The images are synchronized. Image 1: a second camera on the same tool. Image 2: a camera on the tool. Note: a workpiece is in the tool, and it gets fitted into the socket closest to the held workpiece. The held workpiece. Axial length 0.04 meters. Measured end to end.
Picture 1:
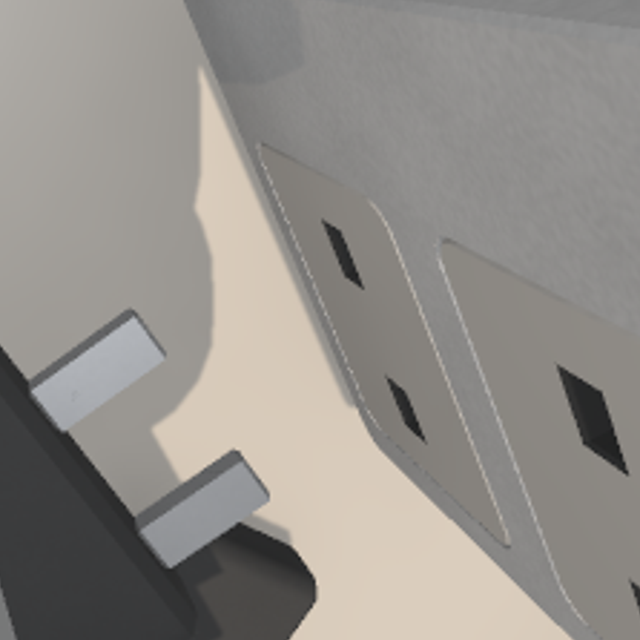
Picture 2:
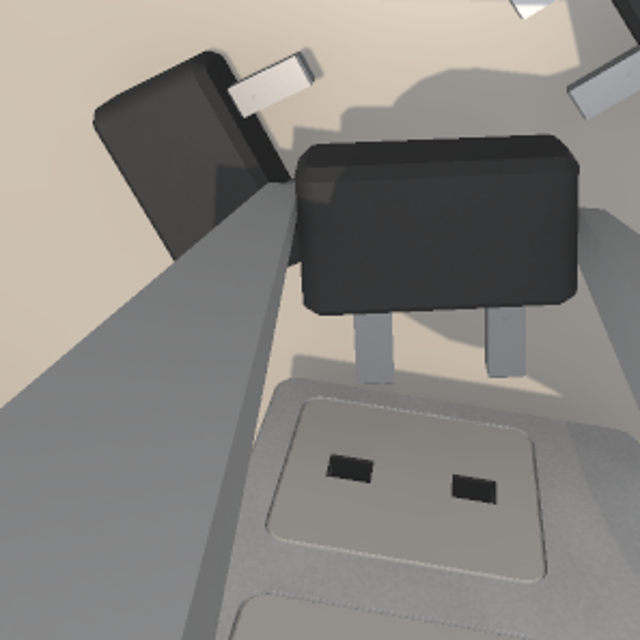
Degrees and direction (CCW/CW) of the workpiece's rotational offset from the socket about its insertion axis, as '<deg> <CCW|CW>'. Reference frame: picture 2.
6.6 CCW
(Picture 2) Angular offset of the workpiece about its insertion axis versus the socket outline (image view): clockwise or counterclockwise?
counterclockwise
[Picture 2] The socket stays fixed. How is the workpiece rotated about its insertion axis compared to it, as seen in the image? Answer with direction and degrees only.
counterclockwise 6.6 degrees
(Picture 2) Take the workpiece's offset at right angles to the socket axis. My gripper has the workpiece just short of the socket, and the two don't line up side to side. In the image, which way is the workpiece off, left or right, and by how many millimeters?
Right, 2 mm
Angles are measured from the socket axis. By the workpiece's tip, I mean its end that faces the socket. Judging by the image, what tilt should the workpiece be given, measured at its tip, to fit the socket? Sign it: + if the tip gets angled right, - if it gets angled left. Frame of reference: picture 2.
-9.2°
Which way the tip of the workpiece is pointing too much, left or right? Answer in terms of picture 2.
It points too much to the right.
